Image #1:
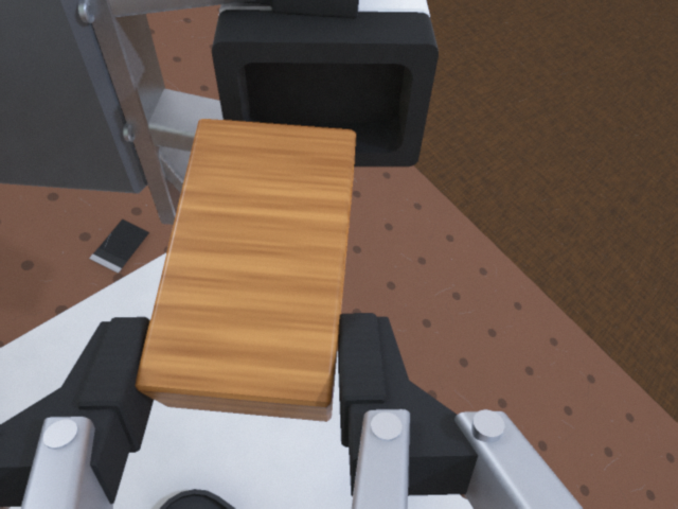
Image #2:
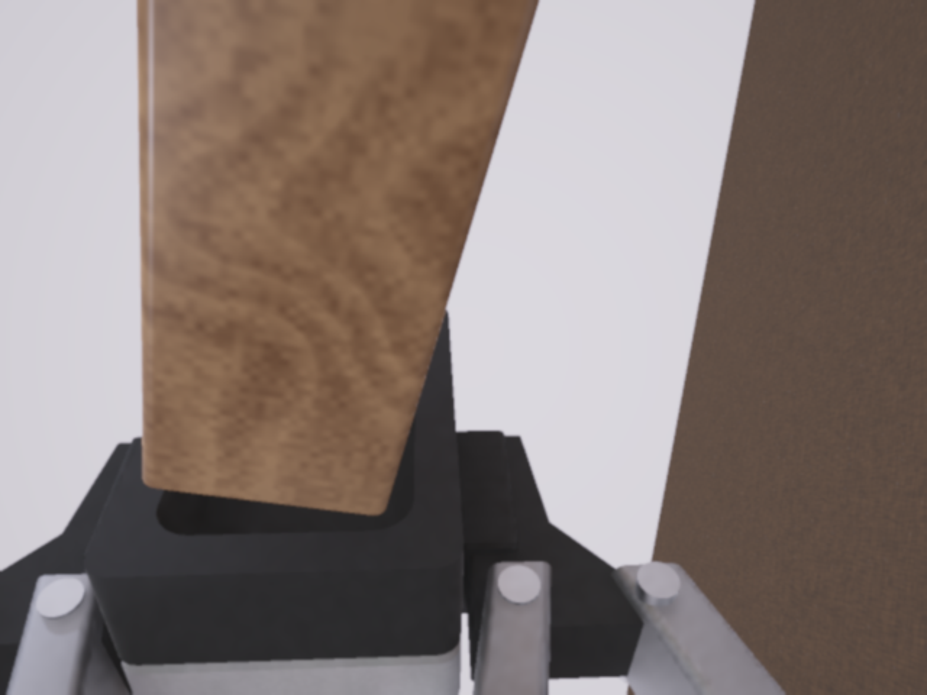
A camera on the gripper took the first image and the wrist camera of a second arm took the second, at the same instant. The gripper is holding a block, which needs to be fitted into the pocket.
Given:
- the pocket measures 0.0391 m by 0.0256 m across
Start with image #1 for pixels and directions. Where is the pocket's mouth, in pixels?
(325, 111)
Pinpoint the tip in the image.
(280, 149)
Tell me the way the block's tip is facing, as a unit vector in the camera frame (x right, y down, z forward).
[0.09, -0.91, 0.41]
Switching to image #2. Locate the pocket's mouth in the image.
(306, 408)
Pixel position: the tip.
(292, 373)
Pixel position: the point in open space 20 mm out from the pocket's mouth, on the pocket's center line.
(287, 255)
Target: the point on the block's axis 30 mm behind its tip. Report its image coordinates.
(338, 74)
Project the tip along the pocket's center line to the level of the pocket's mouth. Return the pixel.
(304, 465)
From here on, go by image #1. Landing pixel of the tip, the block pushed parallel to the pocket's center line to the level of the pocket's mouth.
(282, 115)
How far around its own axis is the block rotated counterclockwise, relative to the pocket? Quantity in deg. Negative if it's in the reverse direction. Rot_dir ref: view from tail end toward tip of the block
1
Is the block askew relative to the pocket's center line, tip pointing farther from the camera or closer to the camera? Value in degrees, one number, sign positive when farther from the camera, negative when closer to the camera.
-14
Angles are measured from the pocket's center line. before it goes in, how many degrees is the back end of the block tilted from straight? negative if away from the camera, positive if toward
-14°
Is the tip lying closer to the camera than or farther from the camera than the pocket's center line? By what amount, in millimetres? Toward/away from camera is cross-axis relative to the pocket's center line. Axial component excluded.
Farther, 1.5 mm
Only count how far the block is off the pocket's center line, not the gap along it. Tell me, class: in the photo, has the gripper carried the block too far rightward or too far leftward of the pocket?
It has carried it too far leftward.
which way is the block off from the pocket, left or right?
left
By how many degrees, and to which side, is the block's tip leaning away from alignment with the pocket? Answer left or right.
6 degrees, right
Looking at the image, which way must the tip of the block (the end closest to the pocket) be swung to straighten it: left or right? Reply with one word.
left
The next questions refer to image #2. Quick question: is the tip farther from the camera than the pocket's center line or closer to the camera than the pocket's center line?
Closer
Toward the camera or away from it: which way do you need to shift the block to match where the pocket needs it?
Away
